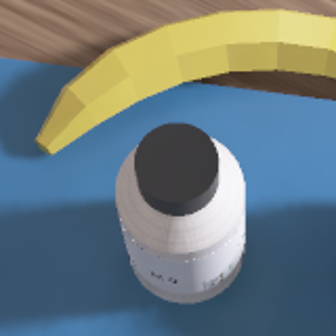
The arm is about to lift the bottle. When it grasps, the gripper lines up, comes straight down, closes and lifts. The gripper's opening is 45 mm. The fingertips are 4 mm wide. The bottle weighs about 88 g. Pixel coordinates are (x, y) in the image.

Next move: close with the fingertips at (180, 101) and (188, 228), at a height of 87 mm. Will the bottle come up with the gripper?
Yes
